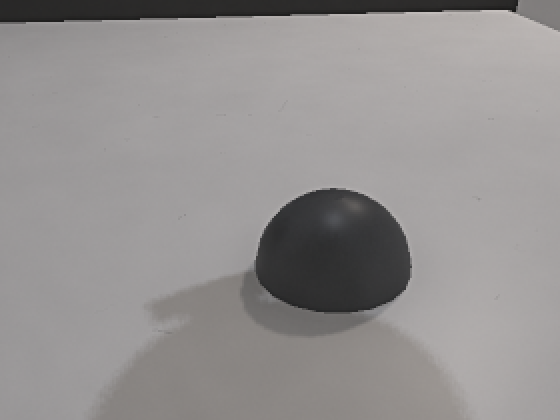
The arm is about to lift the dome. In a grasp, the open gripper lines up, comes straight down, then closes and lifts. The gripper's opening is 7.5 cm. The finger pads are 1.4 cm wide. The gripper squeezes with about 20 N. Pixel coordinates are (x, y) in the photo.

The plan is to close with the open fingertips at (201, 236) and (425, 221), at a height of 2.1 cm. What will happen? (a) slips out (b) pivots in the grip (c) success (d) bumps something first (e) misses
a
